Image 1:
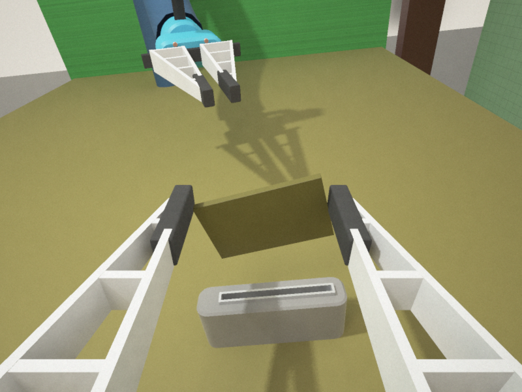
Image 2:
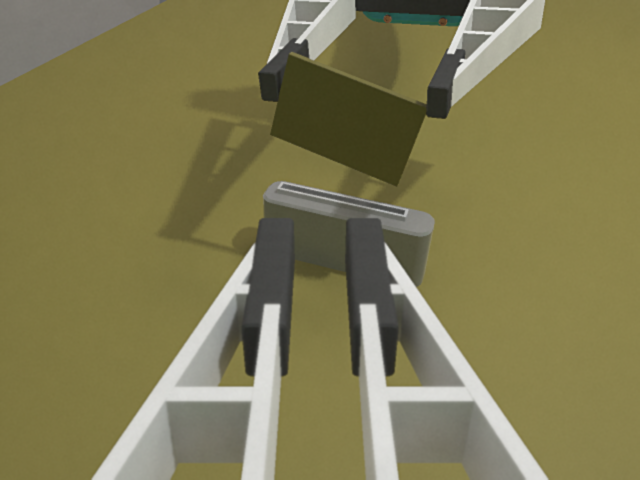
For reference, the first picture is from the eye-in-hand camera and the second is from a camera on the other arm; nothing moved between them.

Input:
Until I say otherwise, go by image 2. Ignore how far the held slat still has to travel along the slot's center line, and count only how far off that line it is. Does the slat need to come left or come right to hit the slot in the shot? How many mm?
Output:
Right, 5.3 mm
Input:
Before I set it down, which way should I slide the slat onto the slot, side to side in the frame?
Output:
Right
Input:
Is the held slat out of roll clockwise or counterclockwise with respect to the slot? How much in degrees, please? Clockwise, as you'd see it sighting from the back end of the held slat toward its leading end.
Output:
clockwise, 1°
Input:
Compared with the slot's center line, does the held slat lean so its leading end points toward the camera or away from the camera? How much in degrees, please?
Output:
toward, 2°
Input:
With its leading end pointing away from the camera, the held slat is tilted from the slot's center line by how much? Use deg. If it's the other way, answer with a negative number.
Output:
-2
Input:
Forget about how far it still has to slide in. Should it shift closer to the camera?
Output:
No
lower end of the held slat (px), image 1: (276, 244)
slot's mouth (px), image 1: (276, 292)
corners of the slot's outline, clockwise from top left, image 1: (221, 293), (331, 284), (332, 290), (220, 299)
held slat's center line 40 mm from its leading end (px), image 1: (255, 193)
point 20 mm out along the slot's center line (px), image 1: (273, 269)
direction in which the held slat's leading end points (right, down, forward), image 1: [0.29, 0.73, 0.62]
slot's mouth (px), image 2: (341, 198)
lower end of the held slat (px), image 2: (333, 159)
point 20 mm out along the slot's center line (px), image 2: (344, 165)
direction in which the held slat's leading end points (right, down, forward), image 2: [-0.25, 0.77, 0.59]
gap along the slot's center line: 28.8 mm
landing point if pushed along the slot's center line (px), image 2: (330, 208)
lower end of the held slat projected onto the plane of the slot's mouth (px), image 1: (279, 278)
